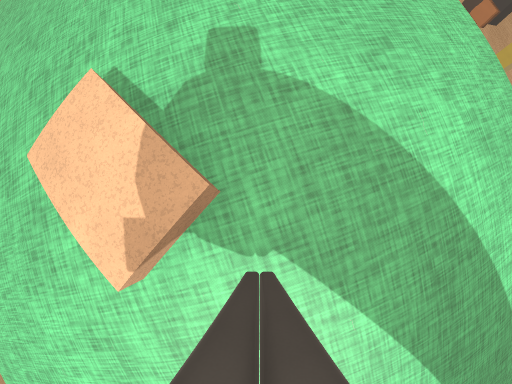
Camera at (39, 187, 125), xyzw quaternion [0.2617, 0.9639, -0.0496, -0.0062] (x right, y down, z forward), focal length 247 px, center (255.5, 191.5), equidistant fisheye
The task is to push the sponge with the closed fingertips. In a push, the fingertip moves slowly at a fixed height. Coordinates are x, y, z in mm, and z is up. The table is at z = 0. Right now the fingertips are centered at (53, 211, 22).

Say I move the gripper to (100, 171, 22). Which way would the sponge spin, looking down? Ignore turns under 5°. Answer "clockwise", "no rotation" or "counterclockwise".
clockwise
